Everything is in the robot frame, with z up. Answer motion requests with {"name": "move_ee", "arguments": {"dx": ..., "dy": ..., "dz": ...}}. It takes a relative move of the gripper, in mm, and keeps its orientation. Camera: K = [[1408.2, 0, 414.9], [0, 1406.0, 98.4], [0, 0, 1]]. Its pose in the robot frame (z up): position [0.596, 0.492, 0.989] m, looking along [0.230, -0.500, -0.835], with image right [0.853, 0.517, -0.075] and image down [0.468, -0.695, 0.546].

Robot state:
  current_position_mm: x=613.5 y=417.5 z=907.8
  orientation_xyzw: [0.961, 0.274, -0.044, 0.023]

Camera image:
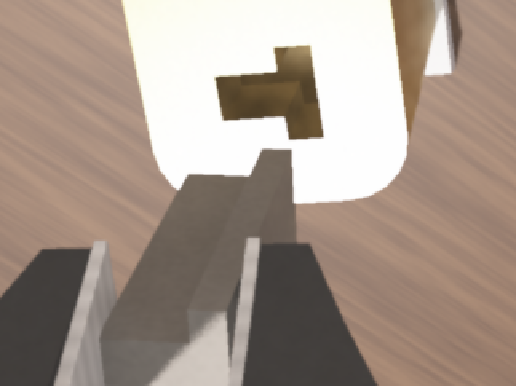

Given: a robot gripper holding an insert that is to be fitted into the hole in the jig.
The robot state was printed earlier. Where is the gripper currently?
x=613.5 y=417.5 z=907.8
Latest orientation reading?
[0.961, 0.274, -0.044, 0.023]
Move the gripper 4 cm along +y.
{"name": "move_ee", "arguments": {"dx": 0.0, "dy": 40.0, "dz": 0.0}}
